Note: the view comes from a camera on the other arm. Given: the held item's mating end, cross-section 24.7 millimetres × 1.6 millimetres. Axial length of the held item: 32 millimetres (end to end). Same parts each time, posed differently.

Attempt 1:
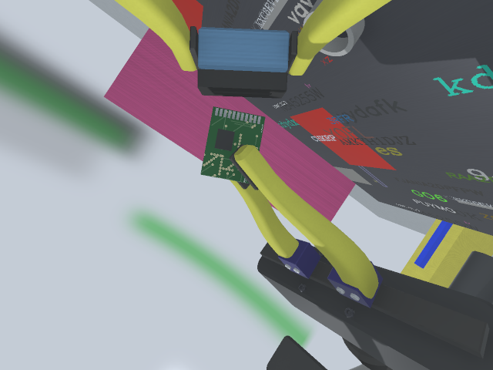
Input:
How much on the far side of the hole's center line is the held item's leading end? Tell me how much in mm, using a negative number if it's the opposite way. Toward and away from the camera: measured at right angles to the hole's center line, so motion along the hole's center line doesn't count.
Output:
5.8

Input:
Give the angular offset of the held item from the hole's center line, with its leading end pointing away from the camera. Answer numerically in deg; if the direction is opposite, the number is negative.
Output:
8

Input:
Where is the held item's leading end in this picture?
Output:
(239, 112)

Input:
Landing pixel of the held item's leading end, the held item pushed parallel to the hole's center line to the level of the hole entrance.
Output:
(240, 96)

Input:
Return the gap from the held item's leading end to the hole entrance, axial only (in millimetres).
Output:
7.2 mm

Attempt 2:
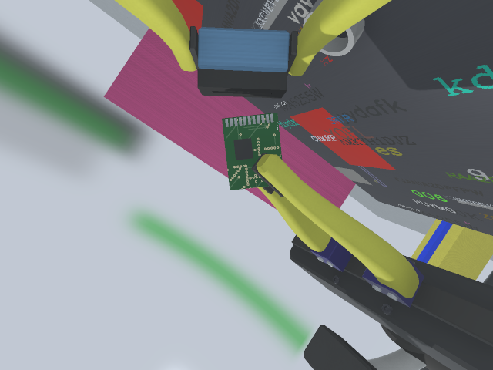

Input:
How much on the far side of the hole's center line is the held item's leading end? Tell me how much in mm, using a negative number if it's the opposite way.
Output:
-0.1

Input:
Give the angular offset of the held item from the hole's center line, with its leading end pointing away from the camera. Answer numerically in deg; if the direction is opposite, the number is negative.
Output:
3

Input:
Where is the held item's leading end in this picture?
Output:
(249, 115)

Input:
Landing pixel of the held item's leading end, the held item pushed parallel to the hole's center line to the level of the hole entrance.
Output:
(250, 93)

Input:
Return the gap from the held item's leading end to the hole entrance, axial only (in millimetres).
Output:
9.7 mm

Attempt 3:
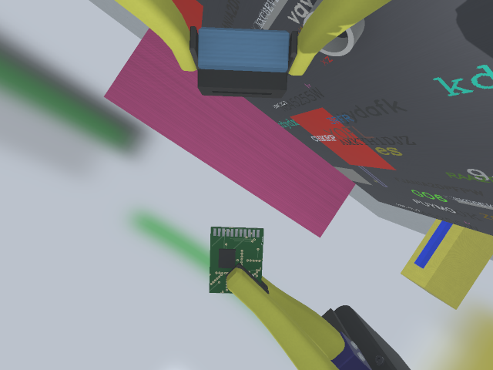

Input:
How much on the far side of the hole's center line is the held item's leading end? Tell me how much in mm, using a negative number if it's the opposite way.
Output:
0.0

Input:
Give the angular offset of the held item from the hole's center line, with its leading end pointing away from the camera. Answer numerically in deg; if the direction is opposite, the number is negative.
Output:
0

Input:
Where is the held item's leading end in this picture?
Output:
(237, 227)

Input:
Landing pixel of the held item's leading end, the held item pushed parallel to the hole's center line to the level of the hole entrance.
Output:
(242, 92)

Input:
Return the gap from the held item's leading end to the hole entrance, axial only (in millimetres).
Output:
60.8 mm

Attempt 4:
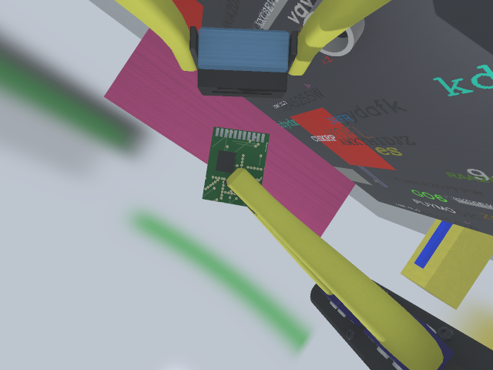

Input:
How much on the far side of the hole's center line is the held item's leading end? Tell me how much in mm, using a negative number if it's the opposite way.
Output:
-3.6

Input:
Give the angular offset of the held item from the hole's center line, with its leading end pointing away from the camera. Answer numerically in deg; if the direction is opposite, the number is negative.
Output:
5

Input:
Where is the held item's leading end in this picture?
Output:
(241, 130)

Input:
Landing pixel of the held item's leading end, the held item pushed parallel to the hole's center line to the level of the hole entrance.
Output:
(243, 90)

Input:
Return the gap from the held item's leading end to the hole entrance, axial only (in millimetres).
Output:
16.6 mm

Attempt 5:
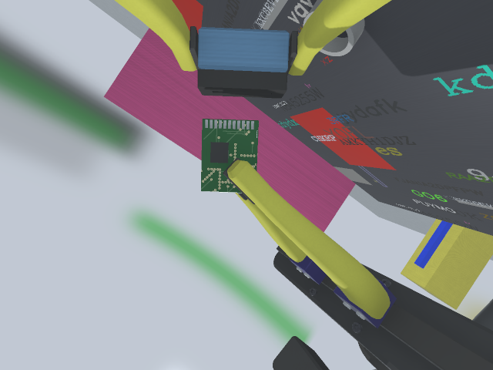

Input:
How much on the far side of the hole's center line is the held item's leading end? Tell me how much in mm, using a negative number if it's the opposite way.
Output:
-1.8

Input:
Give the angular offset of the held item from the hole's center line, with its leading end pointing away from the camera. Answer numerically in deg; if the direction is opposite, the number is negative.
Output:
0

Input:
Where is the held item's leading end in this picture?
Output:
(230, 119)

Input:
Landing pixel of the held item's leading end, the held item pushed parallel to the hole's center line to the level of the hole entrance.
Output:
(231, 91)

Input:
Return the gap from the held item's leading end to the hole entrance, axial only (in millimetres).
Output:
12.0 mm

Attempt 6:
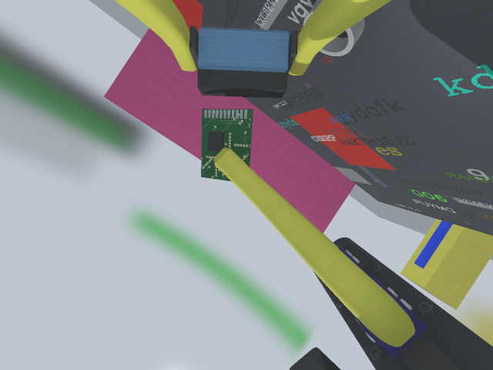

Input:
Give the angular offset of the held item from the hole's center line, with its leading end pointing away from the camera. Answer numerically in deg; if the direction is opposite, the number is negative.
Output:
-5

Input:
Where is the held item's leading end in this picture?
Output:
(226, 109)

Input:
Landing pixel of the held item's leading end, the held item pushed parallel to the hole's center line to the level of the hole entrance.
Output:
(227, 92)

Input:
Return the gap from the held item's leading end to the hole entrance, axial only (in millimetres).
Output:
7.2 mm
